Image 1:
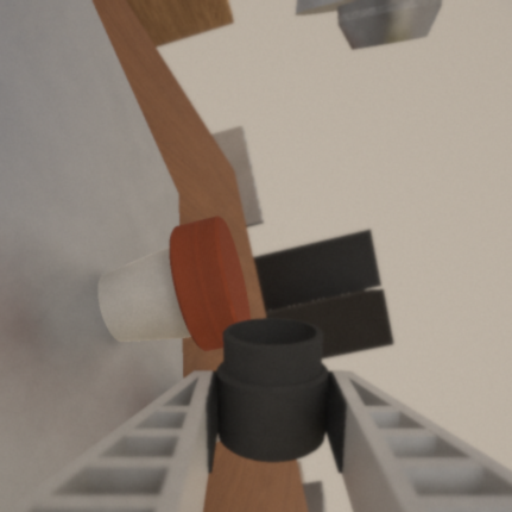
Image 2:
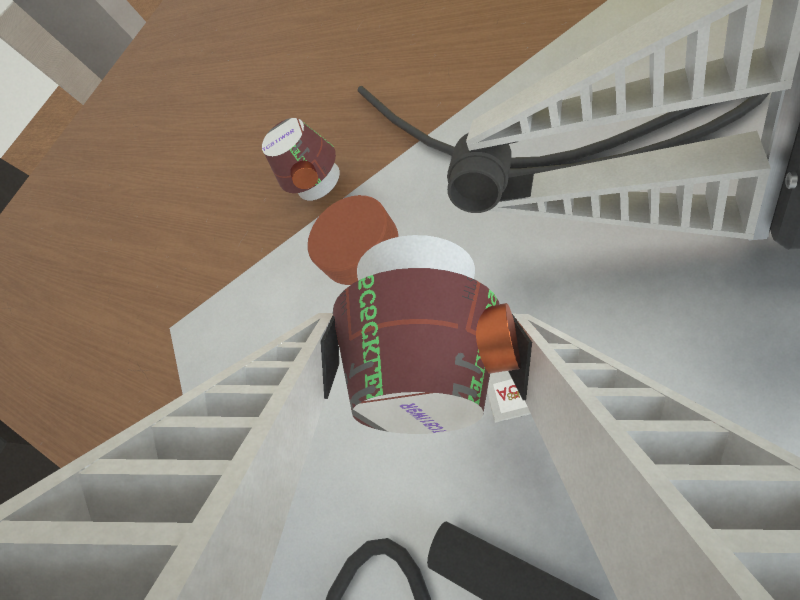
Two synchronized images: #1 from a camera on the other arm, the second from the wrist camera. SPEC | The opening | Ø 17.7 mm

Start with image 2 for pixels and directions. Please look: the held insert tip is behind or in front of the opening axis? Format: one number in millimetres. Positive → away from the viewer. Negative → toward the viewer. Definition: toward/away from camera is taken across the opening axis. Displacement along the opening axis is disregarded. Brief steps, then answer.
Image 2: tip at (415, 255), opening at (474, 192)
Image 1: tip at (388, 43), opening at (272, 330)
Let g be the gap along the axis, d the offset away from image 2's camera, and s the offset to the right in image 2
s ≈ -12.9 mm
In image 2 it looks 19.1 mm out along the axis: 0.62 g + 0.78 d + 0.05 s = 19.1
In image 1 it looks 50.1 mm out along the axis: 0.96 g + 0.13 d - 0.26 s = 50.1
Solving: g = 50.7 mm, d = -15.0 mm
Answer: -15.0

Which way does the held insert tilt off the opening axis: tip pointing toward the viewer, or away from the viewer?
toward

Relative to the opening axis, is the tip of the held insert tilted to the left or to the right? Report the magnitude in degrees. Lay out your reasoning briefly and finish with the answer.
Tip at (415, 255)
30 mm back along its center line: (416, 354)
If it were straight, that would be at (387, 347)
The difference has a component of 29.8 px to the right
At about 4.24 px/mm, that's 29.8 / 4.24 = 7.0 mm
Its rear end leans asin(7.0 / 30) = 13° that way, so its tip points to the left
Answer: left, 13°
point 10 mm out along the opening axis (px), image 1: (273, 281)
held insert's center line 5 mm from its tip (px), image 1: (388, 8)
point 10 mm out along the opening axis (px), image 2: (470, 210)
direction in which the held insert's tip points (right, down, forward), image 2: [0.01, -0.84, 0.54]
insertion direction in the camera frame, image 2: [0.24, -0.78, 0.57]
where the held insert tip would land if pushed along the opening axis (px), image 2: (447, 149)
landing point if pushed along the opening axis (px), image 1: (365, 325)

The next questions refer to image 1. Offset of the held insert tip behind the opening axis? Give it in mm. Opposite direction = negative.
+6.5

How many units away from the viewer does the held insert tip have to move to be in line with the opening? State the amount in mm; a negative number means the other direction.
-6.5
